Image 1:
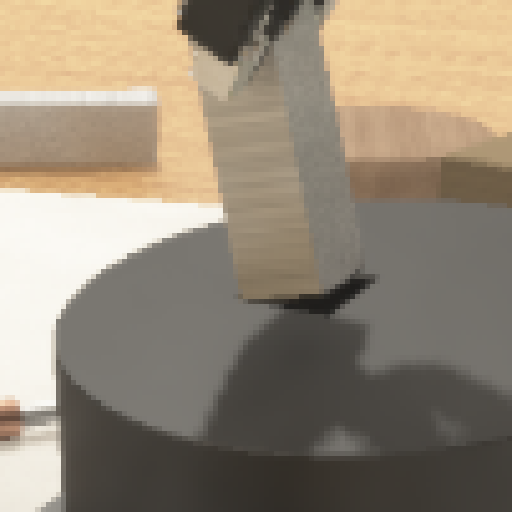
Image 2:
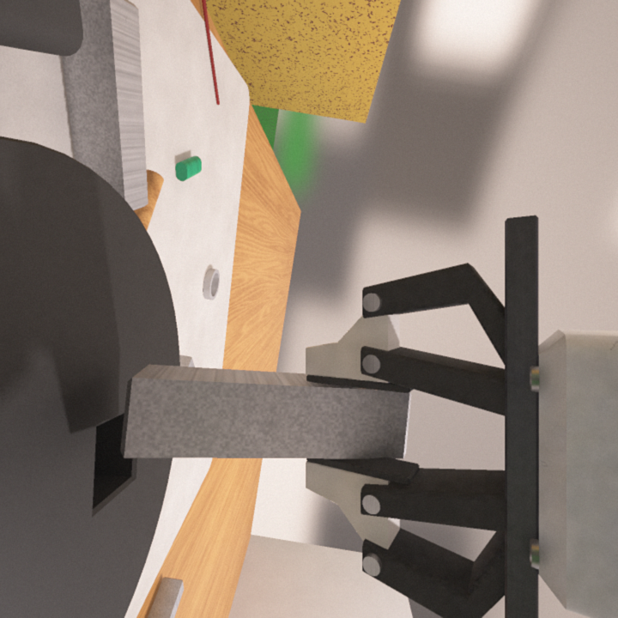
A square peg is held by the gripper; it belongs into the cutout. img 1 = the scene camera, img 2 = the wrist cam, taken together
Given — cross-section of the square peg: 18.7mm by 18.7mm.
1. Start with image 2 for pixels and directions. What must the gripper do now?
Swing the square peg's tail end 14° nearer to the camera, pivoting on its tip. Twist it 2° clockwise, as seen from its tail end. Shift the square peg 12.1 mm toward the bottom of the picture and 12.1 mm further from the camera. Then push it straight in.
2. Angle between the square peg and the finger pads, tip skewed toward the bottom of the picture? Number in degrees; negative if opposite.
-6
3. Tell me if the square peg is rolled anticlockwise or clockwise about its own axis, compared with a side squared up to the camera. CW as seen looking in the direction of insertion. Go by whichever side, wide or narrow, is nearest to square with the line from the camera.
Anticlockwise
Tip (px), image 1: [304, 288]
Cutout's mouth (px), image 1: [308, 287]
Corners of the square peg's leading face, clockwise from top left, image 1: [250, 303], [289, 279], [358, 273], [321, 297]
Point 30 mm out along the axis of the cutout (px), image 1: [305, 151]
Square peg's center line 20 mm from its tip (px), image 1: [285, 193]
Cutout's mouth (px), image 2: [118, 454]
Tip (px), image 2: [132, 406]
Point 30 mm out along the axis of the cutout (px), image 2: [226, 457]
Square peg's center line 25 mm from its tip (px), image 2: [232, 409]
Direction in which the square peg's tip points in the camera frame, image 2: [-0.97, -0.10, -0.23]
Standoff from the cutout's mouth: 7.1 mm
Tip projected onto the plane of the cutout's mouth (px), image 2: [104, 405]
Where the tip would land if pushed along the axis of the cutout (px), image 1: [305, 320]
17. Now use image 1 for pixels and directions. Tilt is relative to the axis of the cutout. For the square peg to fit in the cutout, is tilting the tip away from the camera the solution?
Yes
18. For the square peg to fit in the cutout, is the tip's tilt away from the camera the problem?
No
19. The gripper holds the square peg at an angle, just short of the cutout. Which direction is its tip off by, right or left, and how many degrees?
Right, 10 degrees
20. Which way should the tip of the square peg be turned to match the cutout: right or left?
Left
